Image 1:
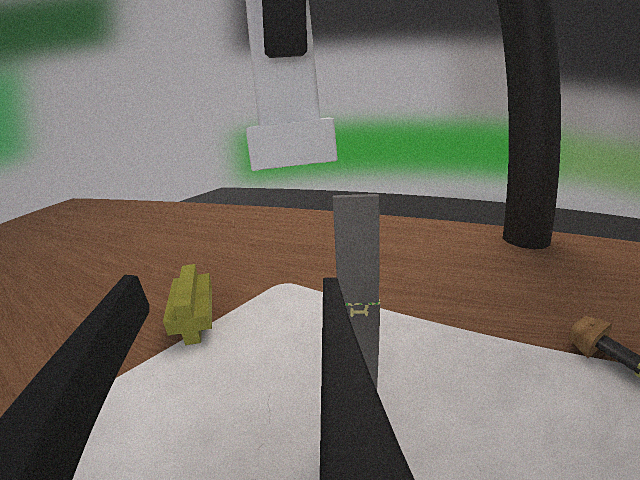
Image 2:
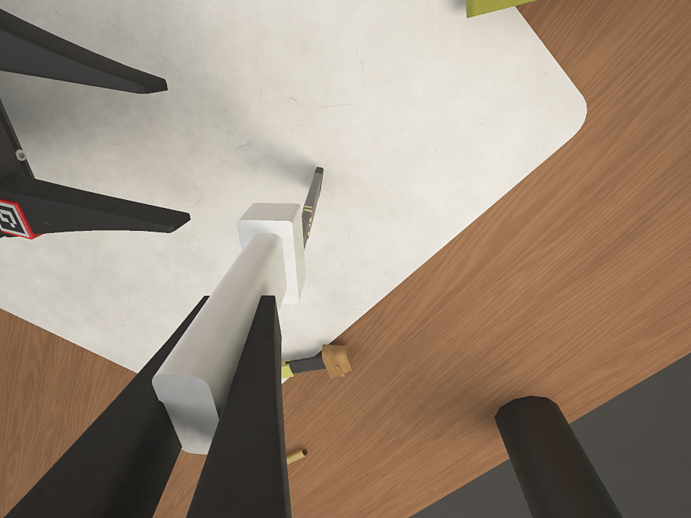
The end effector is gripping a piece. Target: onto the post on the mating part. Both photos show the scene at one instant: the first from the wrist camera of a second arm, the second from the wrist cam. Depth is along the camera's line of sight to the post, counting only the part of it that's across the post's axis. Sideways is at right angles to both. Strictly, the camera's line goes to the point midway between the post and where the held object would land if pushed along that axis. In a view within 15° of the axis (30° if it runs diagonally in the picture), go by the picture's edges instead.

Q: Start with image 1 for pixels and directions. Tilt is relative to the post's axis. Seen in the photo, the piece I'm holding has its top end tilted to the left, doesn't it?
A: Yes

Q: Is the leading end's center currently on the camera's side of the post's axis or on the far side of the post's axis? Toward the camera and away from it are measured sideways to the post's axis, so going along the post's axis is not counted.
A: Camera's side

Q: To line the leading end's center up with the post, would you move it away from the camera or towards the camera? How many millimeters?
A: Away, 2 mm

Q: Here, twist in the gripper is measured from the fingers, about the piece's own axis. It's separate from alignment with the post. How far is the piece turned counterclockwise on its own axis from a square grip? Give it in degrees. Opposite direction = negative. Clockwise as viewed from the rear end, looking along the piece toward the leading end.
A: -1

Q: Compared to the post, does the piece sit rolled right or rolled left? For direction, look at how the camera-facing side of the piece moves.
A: Right

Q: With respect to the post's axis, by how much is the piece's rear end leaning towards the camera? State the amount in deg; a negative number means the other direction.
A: +2
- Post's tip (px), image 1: (355, 195)
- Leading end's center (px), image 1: (294, 162)
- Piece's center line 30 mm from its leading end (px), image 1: (284, 69)
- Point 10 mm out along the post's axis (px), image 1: (354, 165)
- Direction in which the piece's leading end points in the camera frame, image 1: [0.09, 0.92, 0.37]
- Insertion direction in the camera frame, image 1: [0.06, 0.94, 0.34]
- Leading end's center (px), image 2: (280, 243)
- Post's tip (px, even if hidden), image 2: (291, 272)
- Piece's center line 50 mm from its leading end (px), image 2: (216, 370)
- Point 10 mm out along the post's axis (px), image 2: (287, 289)
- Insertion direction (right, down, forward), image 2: [0.03, -0.52, 0.85]
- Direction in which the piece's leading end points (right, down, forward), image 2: [0.07, -0.49, 0.87]
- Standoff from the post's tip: 13 mm
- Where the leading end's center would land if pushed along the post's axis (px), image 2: (287, 225)
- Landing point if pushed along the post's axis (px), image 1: (297, 200)

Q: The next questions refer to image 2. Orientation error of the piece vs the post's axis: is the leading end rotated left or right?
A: Right
